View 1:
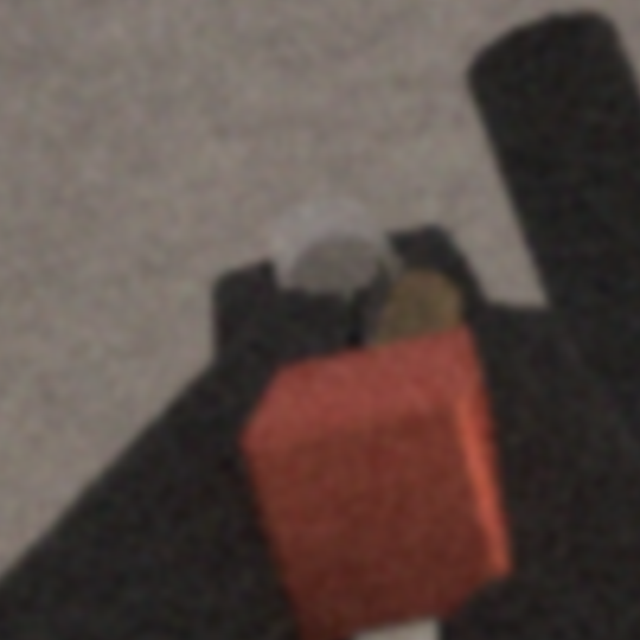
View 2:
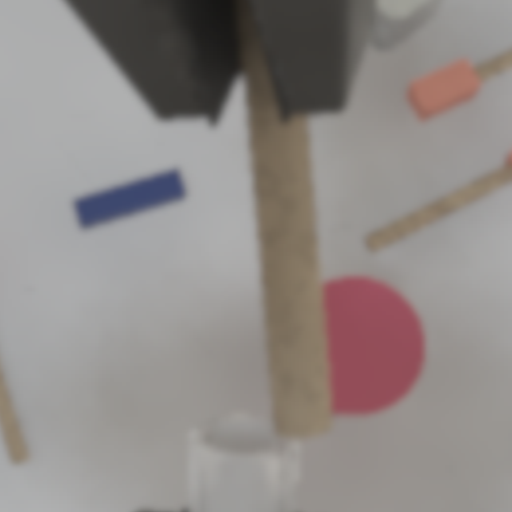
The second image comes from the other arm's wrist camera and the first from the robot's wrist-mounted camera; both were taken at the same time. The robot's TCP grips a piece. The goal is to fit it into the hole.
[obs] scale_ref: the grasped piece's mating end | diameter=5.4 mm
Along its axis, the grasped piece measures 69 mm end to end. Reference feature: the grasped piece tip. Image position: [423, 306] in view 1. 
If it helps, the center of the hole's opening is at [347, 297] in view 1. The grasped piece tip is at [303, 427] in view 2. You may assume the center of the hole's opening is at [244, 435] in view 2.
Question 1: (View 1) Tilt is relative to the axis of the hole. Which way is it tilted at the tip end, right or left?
right

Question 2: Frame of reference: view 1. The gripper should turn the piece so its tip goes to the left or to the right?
So the tip goes to the left.
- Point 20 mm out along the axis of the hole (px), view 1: [365, 340]
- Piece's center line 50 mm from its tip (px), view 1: [396, 438]
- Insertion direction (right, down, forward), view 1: [-0.09, 0.09, 0.99]
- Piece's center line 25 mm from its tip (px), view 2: [280, 158]
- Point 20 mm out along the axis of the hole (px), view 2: [250, 229]
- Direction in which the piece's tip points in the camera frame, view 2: [0.09, 0.98, 0.20]
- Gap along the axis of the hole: 1.8 mm
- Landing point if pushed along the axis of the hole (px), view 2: [302, 445]
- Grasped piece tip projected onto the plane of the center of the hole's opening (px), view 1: [421, 302]

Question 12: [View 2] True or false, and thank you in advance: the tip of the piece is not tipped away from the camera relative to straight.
True

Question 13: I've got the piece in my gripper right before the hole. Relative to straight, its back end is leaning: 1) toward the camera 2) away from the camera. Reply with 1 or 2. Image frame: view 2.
2
